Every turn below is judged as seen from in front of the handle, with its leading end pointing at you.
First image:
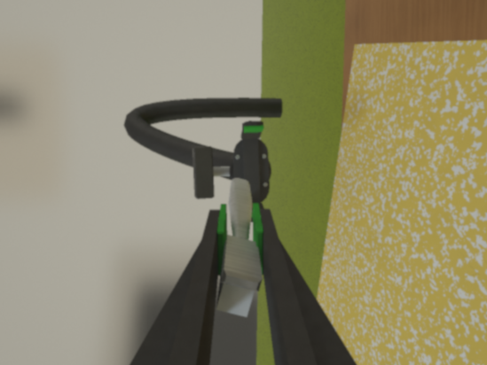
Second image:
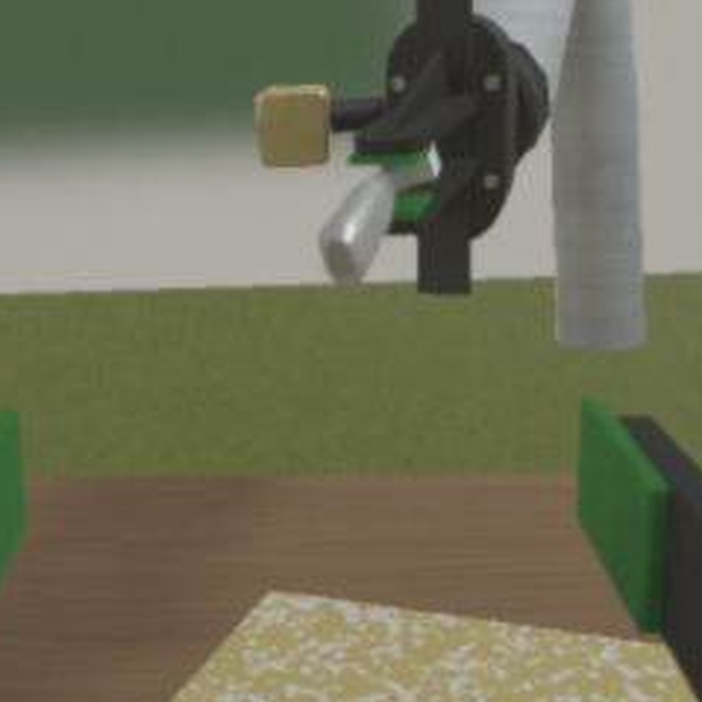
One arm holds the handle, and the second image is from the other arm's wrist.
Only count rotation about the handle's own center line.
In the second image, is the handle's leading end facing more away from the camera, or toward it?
toward
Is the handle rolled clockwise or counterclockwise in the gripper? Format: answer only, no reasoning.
counterclockwise
